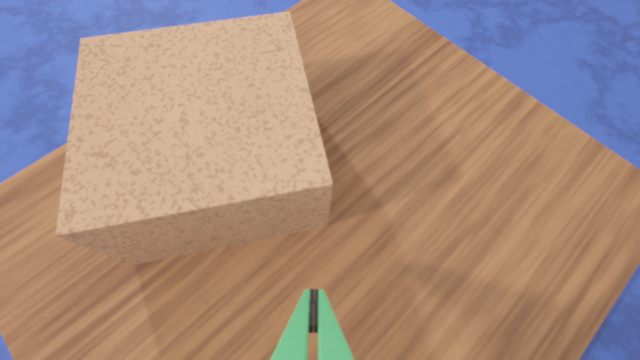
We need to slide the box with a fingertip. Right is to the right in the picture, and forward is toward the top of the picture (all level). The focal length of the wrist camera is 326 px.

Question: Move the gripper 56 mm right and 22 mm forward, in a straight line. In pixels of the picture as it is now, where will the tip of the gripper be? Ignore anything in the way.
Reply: (425, 245)

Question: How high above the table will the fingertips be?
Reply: 45 mm

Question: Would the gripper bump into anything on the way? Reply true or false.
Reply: false

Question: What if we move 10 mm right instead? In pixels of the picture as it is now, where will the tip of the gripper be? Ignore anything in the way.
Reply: (335, 292)

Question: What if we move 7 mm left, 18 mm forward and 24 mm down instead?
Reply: (301, 262)

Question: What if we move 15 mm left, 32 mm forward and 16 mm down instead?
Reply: (288, 234)

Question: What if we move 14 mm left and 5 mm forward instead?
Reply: (285, 282)

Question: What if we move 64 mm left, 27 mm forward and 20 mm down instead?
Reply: (200, 244)

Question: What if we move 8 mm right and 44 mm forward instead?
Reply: (329, 205)
